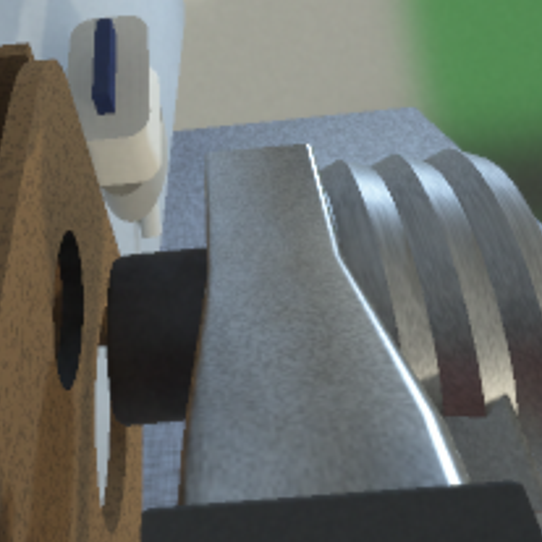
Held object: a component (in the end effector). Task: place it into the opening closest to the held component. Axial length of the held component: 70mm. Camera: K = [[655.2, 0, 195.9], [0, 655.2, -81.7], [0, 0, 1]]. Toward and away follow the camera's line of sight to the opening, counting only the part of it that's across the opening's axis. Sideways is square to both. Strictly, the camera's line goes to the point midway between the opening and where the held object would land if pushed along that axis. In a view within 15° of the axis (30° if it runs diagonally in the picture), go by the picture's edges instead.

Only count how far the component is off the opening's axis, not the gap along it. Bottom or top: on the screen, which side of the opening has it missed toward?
bottom
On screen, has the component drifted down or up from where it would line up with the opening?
Down
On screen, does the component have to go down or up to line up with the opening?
Up
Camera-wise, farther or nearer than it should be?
Nearer
